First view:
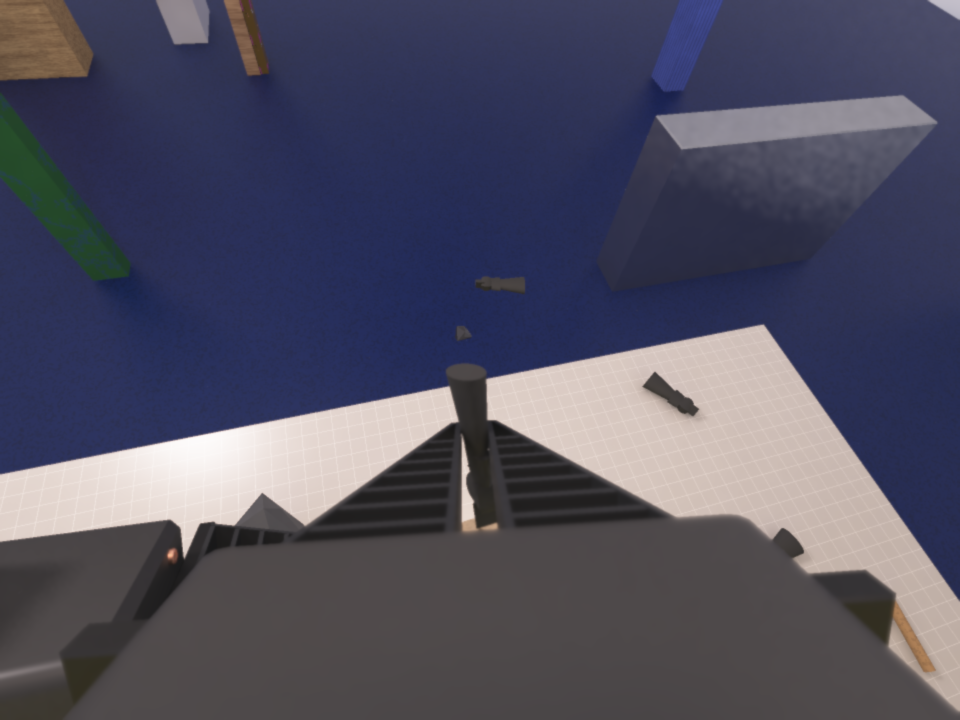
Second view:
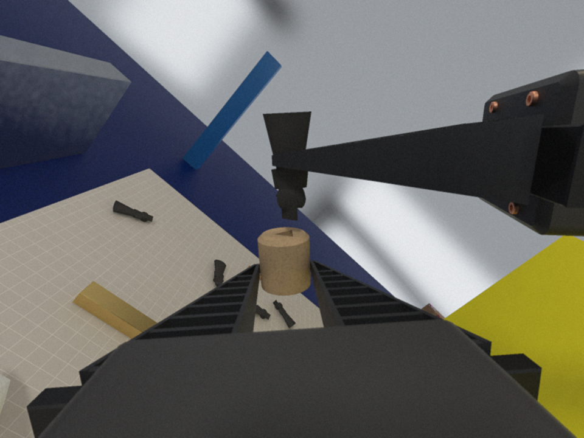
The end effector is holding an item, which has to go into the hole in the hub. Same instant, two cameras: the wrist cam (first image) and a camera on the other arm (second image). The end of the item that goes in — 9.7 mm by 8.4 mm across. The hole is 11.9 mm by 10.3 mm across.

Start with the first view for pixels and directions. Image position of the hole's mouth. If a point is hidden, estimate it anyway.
[485, 537]
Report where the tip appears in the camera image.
[487, 521]
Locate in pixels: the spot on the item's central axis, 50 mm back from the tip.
[467, 383]
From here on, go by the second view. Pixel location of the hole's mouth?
[286, 233]
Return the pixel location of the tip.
[292, 218]
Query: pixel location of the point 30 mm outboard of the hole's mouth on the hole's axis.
[283, 179]
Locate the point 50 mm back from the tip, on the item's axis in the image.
[287, 121]
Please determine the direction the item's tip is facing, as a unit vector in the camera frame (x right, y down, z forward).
[0.05, 0.94, 0.35]
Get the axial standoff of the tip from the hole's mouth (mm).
8.6 mm
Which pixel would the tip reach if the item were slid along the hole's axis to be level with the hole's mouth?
[293, 233]
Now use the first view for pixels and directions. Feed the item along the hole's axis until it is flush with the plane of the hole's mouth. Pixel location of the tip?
[488, 543]
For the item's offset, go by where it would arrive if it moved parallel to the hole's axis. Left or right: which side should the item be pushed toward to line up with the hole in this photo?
left
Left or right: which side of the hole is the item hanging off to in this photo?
right
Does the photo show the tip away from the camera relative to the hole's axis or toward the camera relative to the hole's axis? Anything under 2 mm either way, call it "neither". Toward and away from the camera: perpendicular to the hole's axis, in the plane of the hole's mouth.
toward
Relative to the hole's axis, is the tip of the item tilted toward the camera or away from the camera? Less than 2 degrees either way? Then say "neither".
neither
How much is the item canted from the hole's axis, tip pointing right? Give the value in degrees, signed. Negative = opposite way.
5
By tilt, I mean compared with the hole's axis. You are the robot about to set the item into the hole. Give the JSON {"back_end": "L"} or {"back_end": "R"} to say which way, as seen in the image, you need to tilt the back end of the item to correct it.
{"back_end": "R"}
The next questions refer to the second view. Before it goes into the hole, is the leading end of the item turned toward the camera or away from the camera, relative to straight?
away
